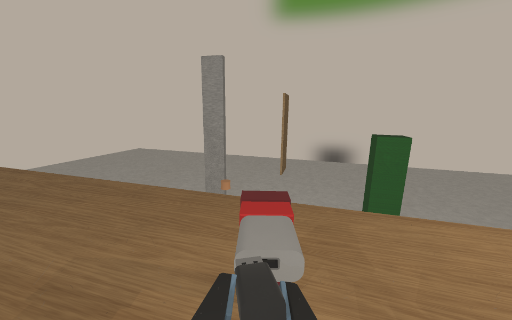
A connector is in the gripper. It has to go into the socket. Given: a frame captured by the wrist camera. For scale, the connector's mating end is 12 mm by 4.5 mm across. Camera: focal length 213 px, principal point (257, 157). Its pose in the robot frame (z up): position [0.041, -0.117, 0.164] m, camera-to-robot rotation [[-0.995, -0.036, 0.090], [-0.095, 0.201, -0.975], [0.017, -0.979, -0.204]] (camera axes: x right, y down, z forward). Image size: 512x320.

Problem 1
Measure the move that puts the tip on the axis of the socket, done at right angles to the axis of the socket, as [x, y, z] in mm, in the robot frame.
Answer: [-8.6, -0.8, -6.9]
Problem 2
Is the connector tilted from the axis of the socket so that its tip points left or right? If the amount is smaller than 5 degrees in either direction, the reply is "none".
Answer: left
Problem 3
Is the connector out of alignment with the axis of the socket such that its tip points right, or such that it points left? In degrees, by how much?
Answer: 10 degrees left
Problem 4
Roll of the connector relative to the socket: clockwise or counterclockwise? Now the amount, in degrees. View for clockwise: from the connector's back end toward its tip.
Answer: 3 degrees counterclockwise
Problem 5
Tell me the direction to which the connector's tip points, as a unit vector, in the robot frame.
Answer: [0.26, -0.94, -0.24]
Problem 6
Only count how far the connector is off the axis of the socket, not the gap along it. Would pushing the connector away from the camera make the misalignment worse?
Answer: No
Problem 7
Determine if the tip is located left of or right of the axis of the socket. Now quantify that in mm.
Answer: 8.6 mm left
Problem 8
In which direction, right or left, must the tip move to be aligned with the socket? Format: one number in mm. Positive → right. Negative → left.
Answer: 8.6
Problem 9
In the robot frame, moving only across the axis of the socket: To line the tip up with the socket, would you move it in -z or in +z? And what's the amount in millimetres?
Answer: 6.9 mm -z
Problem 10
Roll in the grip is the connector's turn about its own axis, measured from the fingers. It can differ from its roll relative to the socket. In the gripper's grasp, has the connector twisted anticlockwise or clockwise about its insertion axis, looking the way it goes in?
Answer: Anticlockwise
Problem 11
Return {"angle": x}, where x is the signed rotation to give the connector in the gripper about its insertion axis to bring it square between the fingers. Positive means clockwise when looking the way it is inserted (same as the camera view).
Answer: {"angle": 12}
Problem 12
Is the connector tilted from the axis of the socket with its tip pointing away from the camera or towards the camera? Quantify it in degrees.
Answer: 14 degrees away
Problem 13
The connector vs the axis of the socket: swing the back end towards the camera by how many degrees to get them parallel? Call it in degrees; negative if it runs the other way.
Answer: -14
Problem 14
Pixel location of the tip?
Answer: (248, 262)
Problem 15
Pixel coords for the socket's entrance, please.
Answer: (265, 263)
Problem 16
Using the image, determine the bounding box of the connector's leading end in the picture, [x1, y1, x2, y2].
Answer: [235, 255, 261, 268]
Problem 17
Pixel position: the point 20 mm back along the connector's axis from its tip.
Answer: (255, 285)
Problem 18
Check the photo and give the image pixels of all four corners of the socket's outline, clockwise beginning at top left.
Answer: (253, 259), (278, 259), (277, 268), (253, 267)
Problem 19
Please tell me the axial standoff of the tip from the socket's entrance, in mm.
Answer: 7.9
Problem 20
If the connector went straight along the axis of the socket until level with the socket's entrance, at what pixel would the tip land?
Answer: (249, 251)
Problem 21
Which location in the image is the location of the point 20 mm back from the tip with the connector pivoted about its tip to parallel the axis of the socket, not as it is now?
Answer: (246, 298)
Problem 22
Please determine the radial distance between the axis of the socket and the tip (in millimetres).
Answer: 11.1
